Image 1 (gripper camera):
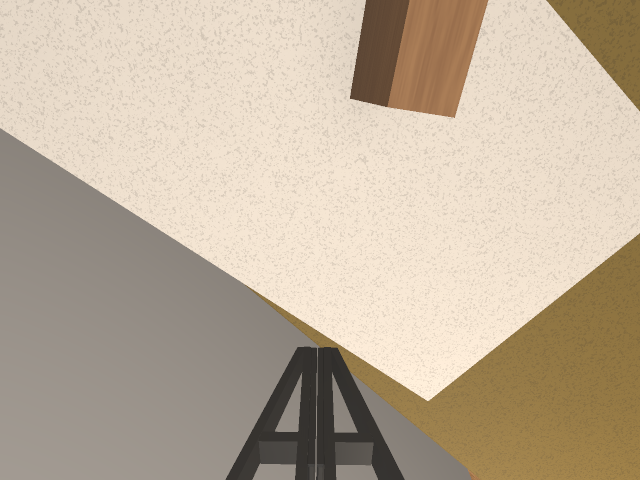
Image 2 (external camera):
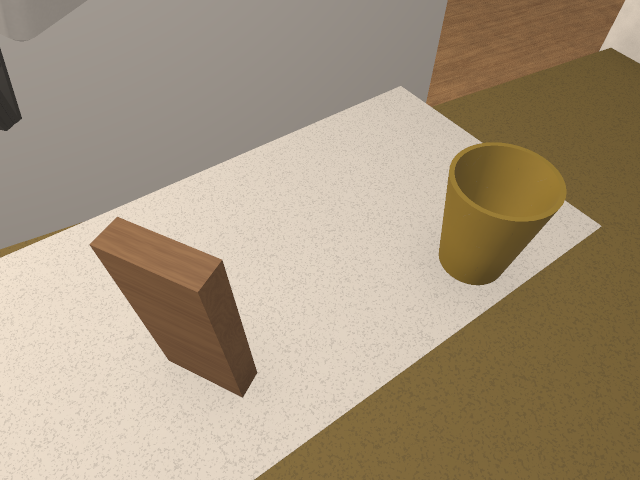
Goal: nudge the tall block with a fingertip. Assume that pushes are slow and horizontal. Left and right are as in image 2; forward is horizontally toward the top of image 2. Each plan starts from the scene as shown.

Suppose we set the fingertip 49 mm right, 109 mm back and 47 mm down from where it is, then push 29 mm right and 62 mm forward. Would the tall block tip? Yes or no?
Yes

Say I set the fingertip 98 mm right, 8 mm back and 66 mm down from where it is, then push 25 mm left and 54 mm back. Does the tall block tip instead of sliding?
Yes.

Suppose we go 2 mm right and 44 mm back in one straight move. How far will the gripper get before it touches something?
All the way

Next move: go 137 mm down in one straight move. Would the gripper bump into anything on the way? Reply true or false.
true

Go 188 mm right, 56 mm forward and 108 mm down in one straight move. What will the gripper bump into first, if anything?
Nothing

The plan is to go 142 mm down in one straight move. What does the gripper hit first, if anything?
The tall block

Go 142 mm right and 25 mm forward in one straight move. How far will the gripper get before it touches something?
All the way
